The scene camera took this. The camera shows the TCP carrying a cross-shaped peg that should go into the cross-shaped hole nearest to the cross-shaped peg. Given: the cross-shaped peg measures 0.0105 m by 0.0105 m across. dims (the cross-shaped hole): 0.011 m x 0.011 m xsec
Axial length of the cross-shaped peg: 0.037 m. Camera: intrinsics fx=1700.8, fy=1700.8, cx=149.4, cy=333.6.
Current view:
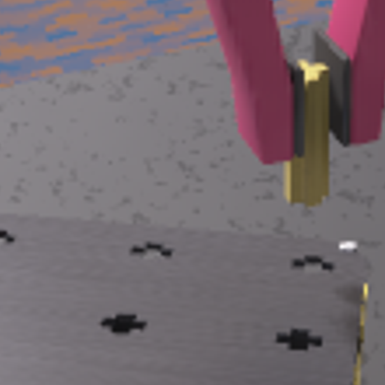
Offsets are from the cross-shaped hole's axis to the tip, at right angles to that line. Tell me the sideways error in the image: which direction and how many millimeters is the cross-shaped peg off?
Left, 2.9 mm
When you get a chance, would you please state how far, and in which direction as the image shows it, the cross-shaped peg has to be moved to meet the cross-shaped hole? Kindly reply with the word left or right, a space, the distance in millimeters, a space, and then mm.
right 2.9 mm
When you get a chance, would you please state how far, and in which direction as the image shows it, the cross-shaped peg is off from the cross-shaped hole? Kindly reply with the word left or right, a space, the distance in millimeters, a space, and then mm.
left 2.9 mm
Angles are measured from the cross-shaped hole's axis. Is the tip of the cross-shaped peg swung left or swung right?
It's swung right.
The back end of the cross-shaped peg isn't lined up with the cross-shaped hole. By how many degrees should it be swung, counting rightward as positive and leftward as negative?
+3°
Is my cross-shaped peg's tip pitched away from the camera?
Yes.
